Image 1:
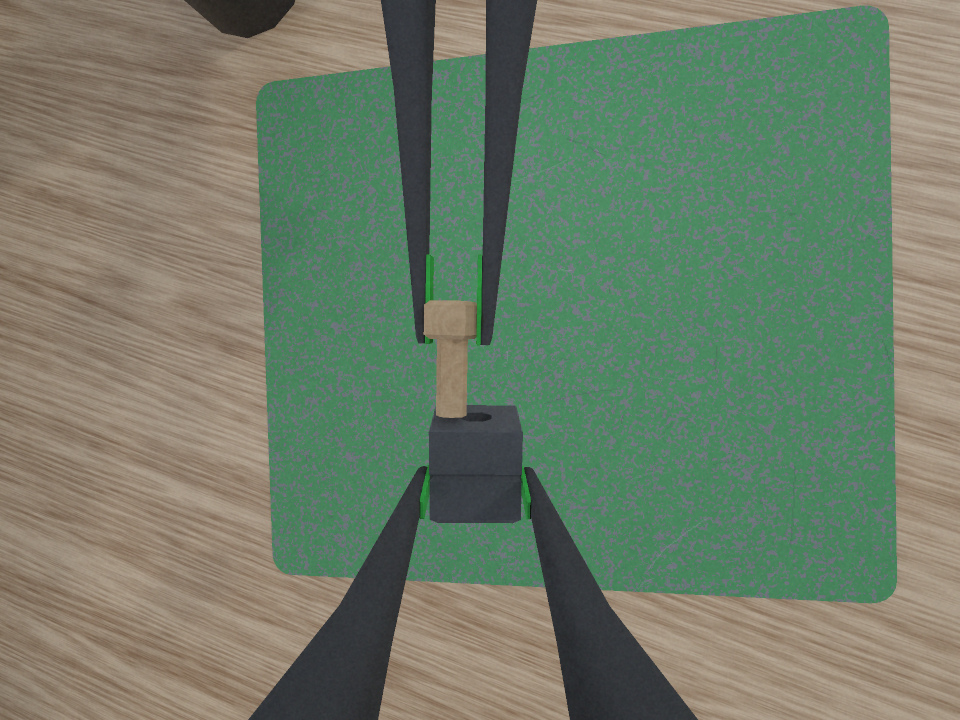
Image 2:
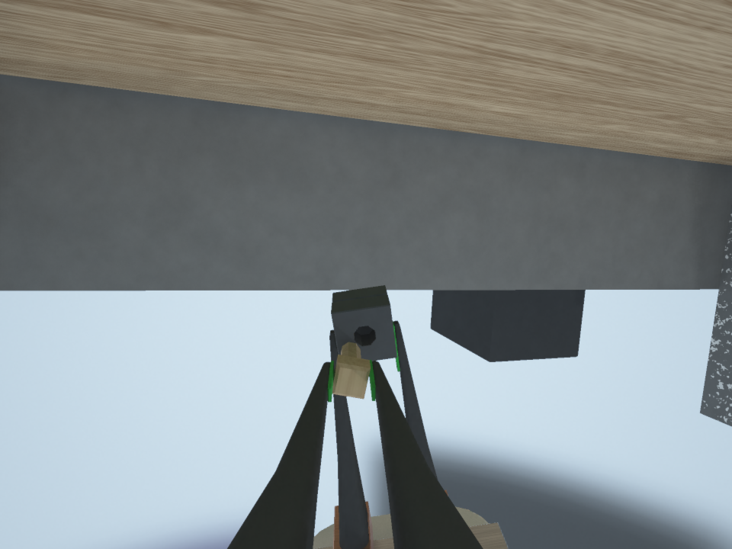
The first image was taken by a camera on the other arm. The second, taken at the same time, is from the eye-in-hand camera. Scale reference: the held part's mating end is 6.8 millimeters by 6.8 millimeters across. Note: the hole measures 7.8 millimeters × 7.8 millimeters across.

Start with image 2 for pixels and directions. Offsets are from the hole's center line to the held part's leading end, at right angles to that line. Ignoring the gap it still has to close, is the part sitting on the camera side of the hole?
No

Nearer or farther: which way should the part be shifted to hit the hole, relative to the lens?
Nearer

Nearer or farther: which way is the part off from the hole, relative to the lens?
Farther

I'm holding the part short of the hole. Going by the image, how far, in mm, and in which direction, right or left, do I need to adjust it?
5.5 mm, right

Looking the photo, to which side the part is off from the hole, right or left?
Left

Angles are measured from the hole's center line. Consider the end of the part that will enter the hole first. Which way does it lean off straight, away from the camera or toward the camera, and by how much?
Away from the camera, 7.4°

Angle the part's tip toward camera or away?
toward

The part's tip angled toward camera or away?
away
